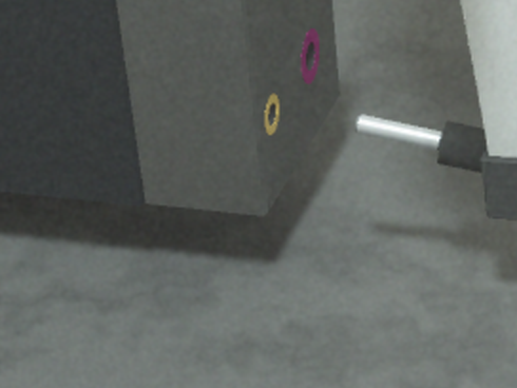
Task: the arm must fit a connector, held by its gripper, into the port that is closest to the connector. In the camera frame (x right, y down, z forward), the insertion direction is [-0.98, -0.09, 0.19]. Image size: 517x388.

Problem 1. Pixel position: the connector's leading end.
(356, 123)
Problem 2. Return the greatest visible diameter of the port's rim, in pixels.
23 px
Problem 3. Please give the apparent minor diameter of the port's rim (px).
8 px
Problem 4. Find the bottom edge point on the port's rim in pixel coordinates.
(270, 125)
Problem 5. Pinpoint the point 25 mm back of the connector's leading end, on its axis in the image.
(476, 149)
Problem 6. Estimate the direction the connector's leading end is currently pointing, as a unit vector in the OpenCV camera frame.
[-0.98, -0.21, 0.04]
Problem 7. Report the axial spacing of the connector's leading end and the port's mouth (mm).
18 mm
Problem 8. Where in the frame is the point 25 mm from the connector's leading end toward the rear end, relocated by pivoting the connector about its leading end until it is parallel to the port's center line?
(475, 135)
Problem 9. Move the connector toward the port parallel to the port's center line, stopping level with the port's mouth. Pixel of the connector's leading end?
(274, 115)
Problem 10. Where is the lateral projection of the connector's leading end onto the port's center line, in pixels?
(354, 122)
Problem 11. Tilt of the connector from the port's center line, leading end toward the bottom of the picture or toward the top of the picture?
Up
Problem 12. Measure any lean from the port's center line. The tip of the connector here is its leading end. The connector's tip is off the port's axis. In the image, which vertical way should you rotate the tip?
Down
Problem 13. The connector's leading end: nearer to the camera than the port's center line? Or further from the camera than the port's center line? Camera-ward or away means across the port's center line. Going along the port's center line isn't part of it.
Further
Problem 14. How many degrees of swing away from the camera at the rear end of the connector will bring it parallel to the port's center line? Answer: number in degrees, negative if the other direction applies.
-9.1
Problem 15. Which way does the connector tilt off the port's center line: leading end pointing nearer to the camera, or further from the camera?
Nearer
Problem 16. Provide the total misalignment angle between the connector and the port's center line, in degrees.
11.3°
